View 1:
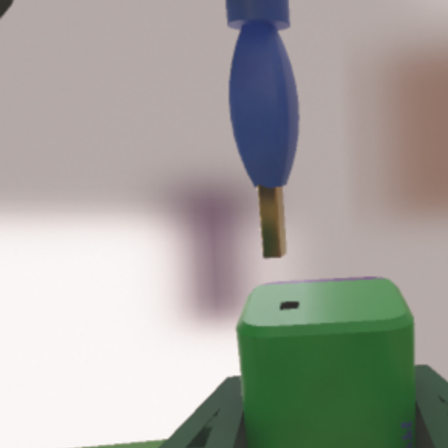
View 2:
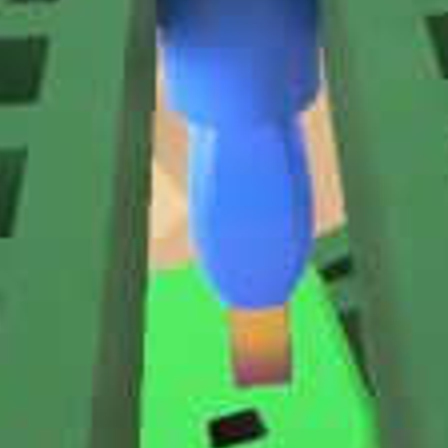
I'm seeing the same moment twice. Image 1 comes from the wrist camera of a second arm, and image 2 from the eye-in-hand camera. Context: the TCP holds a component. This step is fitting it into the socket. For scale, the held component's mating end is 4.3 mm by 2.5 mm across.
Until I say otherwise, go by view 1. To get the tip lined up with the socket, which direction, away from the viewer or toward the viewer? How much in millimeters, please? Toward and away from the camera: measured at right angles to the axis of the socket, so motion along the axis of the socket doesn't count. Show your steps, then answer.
View 1: tip at (275, 255), socket at (289, 305)
View 2: tip at (262, 372), socket at (236, 428)
Let g be the gap along the axis, d the offset away from view 1's camera, and s the offset to the right in view 1
s ≈ -1.4 mm
In view 1 it looks 6.8 mm out along the axis: 0.97 g + 0.26 d = 6.8
In view 2 it looks 2.1 mm across the axis (right is positive): -0.96 d - 0.28 s = 2.1
Solving: g = 7.5 mm, d = -1.8 mm
=> Away, 1.8 mm
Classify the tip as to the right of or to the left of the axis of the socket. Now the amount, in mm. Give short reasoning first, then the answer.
Tip at (275, 255), socket at (289, 305)
Gap along the axis ≈ 7.6 mm
Pushed straight in, it lands at (279, 309)
Its miss has a component of 10.3 px to the left
Scale that way ≈ 7.19 px/mm
Offset = 10.3 / 7.19 = 1.4 mm
=> Left, 1.4 mm
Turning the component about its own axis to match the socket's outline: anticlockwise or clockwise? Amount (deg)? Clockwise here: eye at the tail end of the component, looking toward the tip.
Anticlockwise, 12°
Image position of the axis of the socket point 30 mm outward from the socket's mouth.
(273, 79)
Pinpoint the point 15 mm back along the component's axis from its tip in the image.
(267, 140)
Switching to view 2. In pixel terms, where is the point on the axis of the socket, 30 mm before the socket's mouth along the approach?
(220, 146)
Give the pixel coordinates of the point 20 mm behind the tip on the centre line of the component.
(249, 179)
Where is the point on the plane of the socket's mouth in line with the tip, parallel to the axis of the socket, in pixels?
(265, 437)
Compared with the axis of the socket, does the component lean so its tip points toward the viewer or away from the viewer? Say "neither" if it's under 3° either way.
neither
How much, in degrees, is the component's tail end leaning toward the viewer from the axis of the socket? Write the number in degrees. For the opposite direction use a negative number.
0
